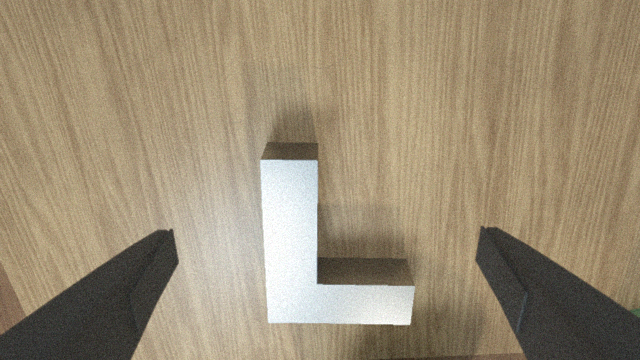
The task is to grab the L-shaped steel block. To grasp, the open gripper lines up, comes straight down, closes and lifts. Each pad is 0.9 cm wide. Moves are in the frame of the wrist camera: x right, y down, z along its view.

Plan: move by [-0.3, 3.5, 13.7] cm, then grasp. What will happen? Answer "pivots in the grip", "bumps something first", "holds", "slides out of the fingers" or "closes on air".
bumps something first

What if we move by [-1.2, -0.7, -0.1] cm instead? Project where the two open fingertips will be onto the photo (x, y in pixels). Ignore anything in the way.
[122, 218] and [427, 215]
